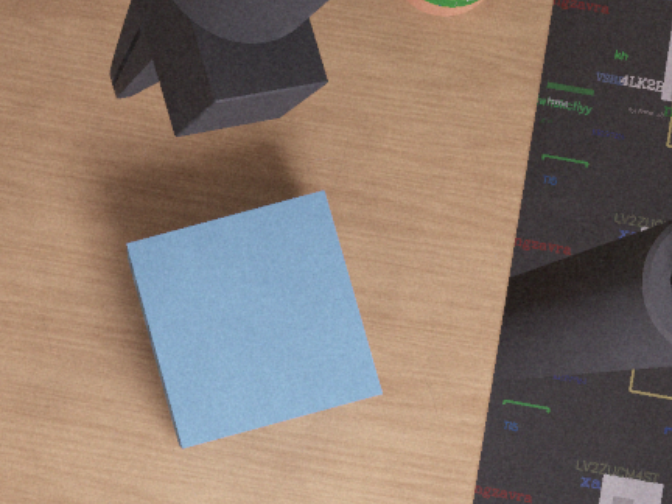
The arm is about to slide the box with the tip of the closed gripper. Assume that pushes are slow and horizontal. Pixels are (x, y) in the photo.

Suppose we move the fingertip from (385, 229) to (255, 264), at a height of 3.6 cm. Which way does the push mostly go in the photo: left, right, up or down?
left

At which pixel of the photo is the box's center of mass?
(248, 322)

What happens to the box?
It slides, and turns counterclockwise by about 20° (seen from above).
